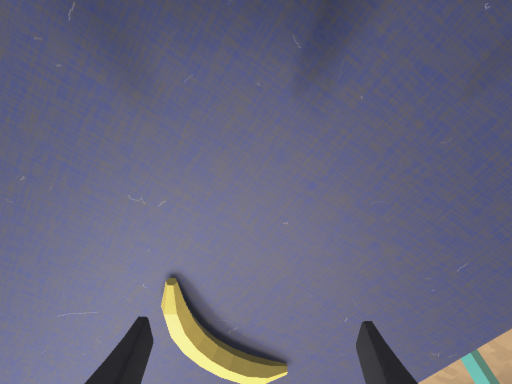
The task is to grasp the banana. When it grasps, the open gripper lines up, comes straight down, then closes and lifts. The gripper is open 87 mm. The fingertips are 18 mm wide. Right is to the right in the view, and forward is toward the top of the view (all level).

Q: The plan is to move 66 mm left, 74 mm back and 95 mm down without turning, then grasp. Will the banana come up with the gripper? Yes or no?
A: Yes

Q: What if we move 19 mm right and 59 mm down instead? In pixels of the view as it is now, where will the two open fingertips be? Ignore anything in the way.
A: (214, 240) and (361, 243)

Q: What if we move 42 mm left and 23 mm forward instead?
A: (30, 288) and (258, 292)

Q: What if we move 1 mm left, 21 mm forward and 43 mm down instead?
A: (168, 226) and (339, 229)

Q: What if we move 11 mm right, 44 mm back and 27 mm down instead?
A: (198, 337) and (350, 340)

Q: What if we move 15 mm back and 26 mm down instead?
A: (171, 303) and (339, 306)

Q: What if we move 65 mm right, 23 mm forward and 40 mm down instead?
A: (299, 229) and (475, 232)
